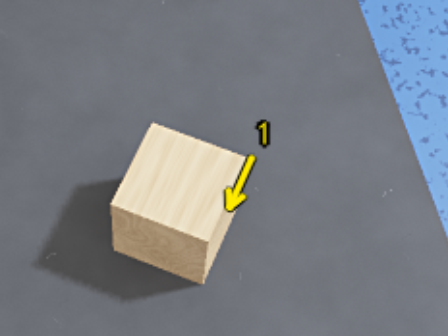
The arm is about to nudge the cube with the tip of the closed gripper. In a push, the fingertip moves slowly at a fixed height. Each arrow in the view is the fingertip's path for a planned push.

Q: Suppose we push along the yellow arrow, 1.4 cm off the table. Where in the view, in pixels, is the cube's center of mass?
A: [177, 205]

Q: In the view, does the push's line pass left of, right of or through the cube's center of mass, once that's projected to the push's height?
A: Right of it

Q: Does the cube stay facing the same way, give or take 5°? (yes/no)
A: no
